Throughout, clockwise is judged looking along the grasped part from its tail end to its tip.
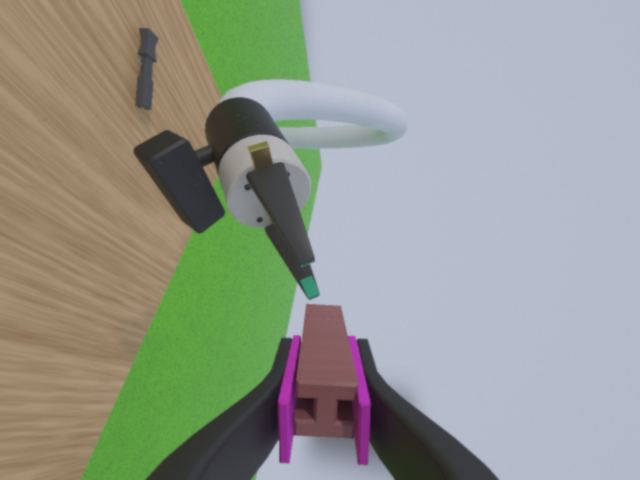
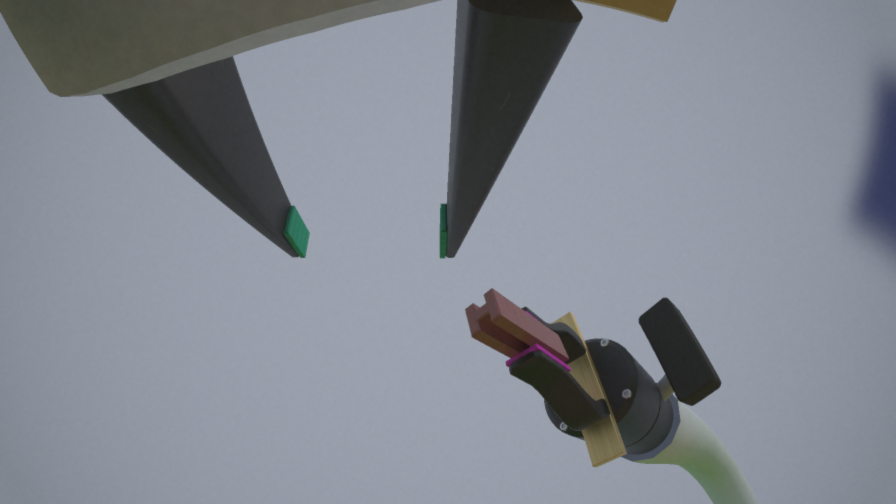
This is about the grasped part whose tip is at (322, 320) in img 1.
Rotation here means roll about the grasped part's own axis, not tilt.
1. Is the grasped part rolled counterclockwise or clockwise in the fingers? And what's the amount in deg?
clockwise, 3°
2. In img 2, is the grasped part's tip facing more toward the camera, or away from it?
toward
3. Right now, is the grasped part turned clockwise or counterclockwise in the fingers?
clockwise
